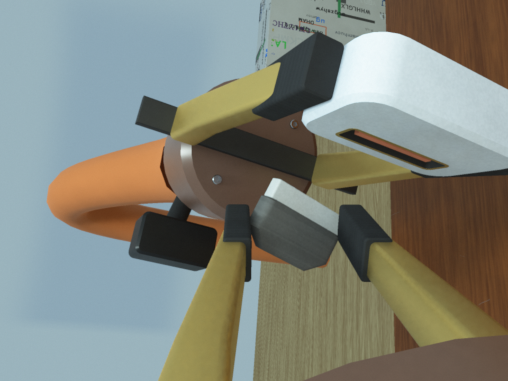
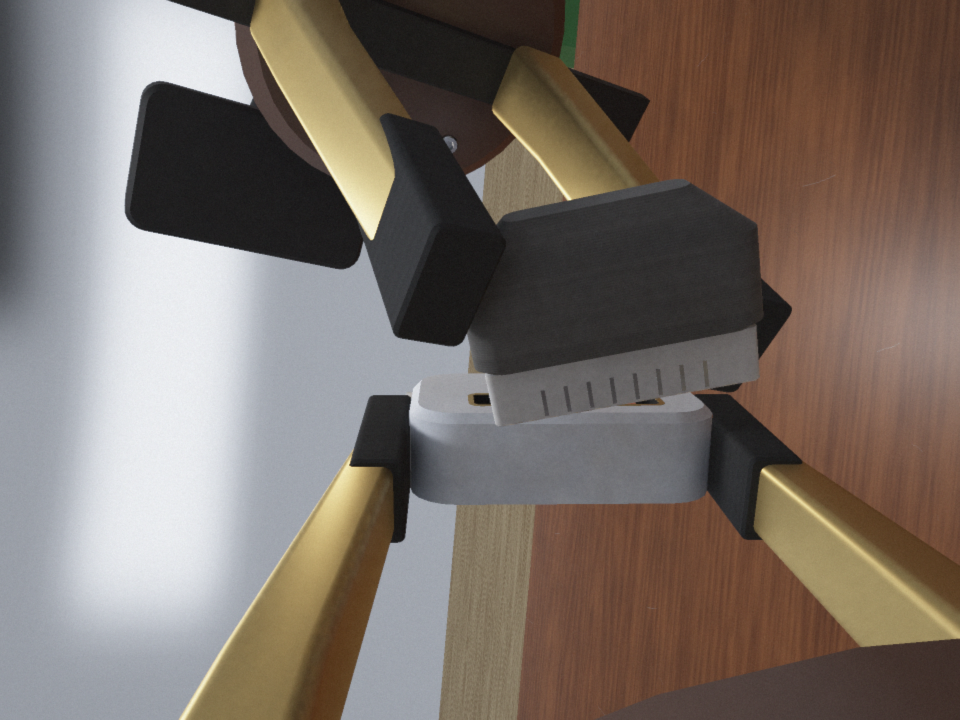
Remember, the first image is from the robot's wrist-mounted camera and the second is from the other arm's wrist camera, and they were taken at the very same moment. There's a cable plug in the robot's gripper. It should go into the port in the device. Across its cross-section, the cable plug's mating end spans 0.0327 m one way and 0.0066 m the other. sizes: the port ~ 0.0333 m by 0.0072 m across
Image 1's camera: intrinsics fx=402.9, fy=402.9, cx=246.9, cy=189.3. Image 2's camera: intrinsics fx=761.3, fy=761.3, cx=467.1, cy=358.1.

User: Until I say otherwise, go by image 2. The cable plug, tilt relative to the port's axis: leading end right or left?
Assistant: right
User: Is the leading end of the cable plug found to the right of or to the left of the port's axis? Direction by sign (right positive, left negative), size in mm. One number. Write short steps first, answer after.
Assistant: Leading end at (622,393), port at (564,399)
Gap along the axis ≈ 11.6 mm
Pushed straight in, it lands at (618,480)
Its miss has a component of 54.7 px right
Scale that way ≈ 6.48 px/mm
Offset = 54.7 / 6.48 = 8.4 mm
Answer: 8.4
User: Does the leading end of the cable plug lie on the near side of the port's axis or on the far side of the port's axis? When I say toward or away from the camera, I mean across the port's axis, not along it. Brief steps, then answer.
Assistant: Image 2: leading end at (622,393), port at (564,399)
Image 1: leading end at (310,198), port at (393,150)
Let g be the gap along the axis, d the offset away from image 2's camera, and s the offset to the right in image 2
s ≈ 8.4 mm
In image 2 it looks 1.0 mm out along the axis: 0.97 g + 0.25 d - 0.01 s = 1.0
In image 1 it looks -25.9 mm across the axis (right is positive): 0.77 d + 0.63 s = -25.9
Solving: g = 11.6 mm, d = -40.5 mm
Answer: near side
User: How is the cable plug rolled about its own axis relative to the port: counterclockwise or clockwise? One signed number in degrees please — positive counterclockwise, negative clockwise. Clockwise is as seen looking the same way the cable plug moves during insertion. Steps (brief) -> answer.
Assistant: Across its leading end, its midline runs from (495,416) to (752,369)
Matched to the port, that would run from (495,419) to (750,367)
So it's rolled about 3° clockwise
Answer: -3
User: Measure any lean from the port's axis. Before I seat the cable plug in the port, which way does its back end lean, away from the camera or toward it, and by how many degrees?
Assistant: Toward the camera, by 12 degrees.
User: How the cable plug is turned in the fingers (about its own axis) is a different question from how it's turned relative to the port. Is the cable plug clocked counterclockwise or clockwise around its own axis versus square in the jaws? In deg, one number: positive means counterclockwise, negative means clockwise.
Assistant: -23
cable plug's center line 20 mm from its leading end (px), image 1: (286,246)
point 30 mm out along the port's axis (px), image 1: (375,255)
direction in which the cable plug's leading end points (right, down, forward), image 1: [0.47, -0.88, 0.08]
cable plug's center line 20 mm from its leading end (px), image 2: (600,241)
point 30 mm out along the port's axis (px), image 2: (569,233)
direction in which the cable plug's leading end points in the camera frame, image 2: [0.20, 0.91, 0.36]
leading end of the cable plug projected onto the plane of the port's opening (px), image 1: (316,169)
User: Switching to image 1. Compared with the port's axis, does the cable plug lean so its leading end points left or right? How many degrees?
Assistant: right, 16 degrees
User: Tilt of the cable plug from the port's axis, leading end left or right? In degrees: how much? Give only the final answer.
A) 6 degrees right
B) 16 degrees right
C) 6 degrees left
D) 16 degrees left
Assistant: B
